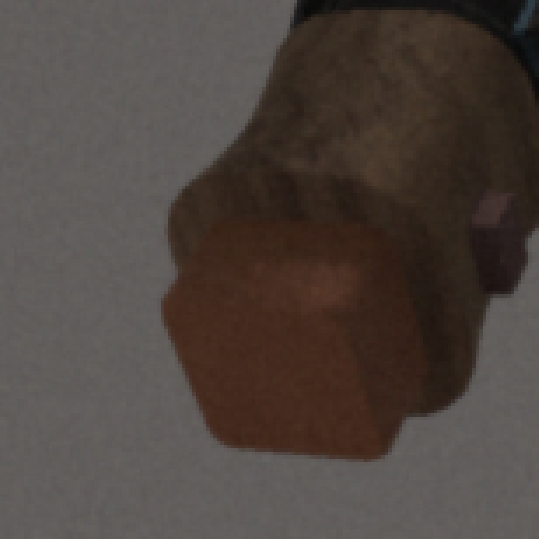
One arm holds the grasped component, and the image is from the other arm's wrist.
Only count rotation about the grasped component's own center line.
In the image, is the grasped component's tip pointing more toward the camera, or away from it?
toward

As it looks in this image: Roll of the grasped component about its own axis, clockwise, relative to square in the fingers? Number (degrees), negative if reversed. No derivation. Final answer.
+17

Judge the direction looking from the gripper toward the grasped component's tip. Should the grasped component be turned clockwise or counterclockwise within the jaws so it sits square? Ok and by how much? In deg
clockwise, 17 degrees
